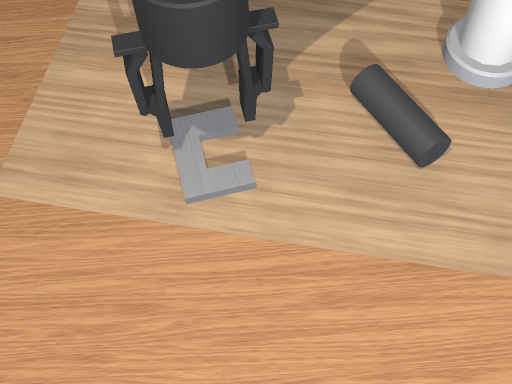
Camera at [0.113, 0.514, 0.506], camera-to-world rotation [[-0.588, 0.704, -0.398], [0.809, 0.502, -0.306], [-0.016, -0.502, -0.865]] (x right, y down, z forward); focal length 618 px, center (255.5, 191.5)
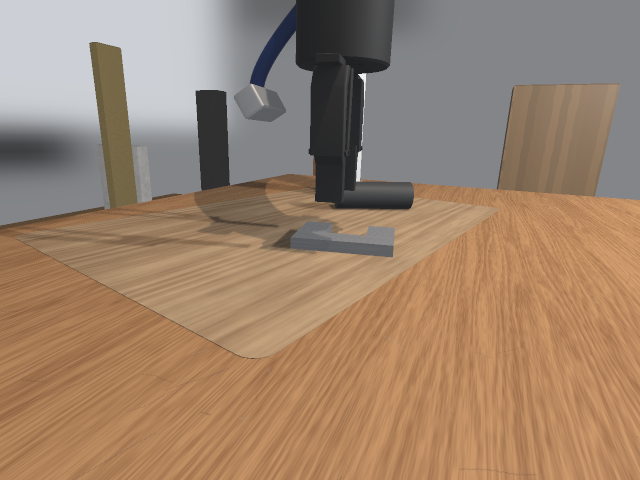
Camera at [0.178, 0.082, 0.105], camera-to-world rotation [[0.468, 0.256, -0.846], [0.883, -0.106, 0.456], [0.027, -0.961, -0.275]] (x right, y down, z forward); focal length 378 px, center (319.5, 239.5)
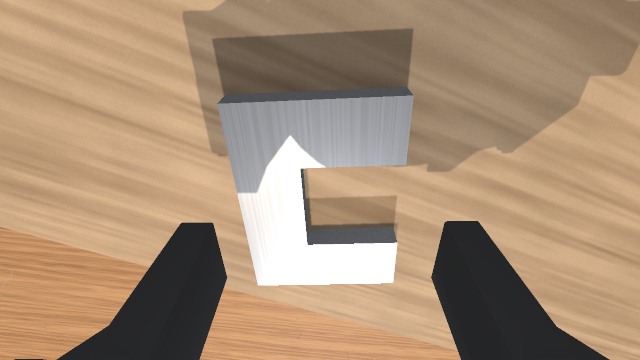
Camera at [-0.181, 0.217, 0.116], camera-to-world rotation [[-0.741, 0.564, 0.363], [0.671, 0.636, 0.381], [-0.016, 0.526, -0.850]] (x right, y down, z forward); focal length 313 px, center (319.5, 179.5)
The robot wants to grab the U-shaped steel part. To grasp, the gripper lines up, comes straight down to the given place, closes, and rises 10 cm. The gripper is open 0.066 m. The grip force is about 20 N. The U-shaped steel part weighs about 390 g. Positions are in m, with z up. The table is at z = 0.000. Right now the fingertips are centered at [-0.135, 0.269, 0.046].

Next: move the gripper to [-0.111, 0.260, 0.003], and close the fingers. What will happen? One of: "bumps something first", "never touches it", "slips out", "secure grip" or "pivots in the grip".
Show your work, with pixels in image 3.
Open fingertips: [199, 196] and [348, 195]
Their height above the table: 0.003 m
Way in: clear.
The fingers overlap it by 0.008 m from their tips.
Width at the pads: 0.026 m
Once gripped, the pads press on it head-on.
Weight: about 390 g
Center of mass: [310, 202], 0.016 m horizontally from the middle of where it's gripped
The pads can hold that.
Answer: secure grip

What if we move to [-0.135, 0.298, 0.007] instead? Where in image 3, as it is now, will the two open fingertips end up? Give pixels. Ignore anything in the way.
[297, 224] and [445, 223]

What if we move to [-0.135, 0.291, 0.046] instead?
[272, 288] and [472, 288]
